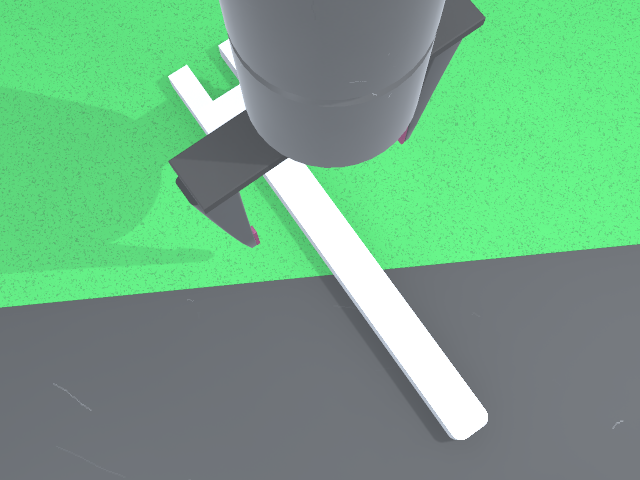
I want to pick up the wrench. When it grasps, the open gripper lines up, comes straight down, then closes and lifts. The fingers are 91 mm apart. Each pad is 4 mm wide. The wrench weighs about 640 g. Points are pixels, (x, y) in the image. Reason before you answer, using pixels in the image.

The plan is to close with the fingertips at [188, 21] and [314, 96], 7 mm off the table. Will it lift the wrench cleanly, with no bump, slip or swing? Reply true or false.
Way in: clear.
The fingers overlap it by 6 mm from their tips.
They meet a corner or a slope.
That's too steep for friction to hold.
Answer: false
